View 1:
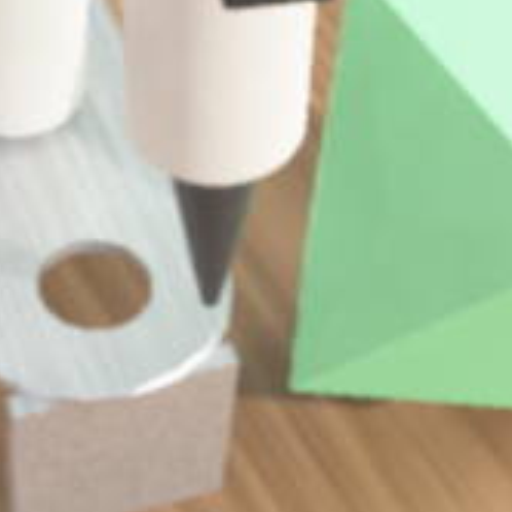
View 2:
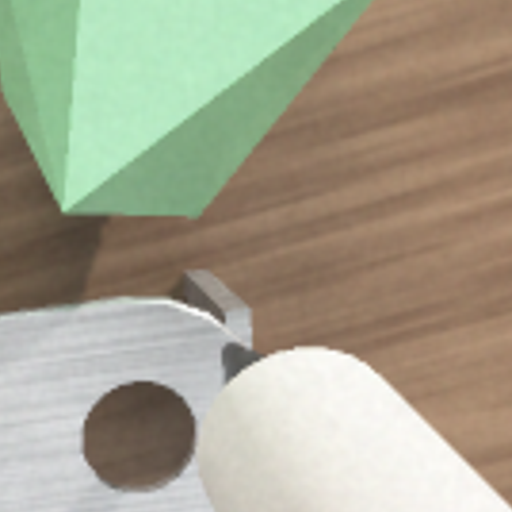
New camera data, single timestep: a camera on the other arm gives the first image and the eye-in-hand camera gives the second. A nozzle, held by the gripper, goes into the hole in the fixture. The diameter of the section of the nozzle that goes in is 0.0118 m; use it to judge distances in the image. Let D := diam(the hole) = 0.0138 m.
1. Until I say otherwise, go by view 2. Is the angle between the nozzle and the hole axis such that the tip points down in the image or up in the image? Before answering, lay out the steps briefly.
Tip at (231, 352)
30 mm back along its center line: (299, 448)
If it were straight, that would be at (301, 429)
The difference has a component of 19.2 px down in the image
At about 10.82 px/mm, that's 19.2 / 10.82 = 1.8 mm
Its rear end leans asin(1.8 / 30) = 3° that way, so its tip points up in the image
So: up
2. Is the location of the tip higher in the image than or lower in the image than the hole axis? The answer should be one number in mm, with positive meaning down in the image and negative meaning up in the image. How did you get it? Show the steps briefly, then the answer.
Tip at (231, 352), hole at (139, 438)
Gap along the axis ≈ 5.8 mm
Pushed straight in, it lands at (221, 340)
Its miss has a component of 97.7 px up in the image
Scale that way ≈ 8.4 px/mm
Offset = 97.7 / 8.4 = 11.6 mm
So: -11.6
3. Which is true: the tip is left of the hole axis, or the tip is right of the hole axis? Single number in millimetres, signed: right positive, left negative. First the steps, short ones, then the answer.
Tip at (231, 352), hole at (139, 438)
Gap along the axis ≈ 5.8 mm
Pushed straight in, it lands at (221, 340)
Its miss has a component of 75.2 px right
Scale that way ≈ 8.53 px/mm
Offset = 75.2 / 8.53 = 8.8 mm
So: 8.8
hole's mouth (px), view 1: (94, 284)
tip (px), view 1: (210, 299)
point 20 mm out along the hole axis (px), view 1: (99, 166)
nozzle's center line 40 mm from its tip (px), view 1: (217, 40)
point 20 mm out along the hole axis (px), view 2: (166, 494)
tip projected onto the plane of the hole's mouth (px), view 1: (206, 331)
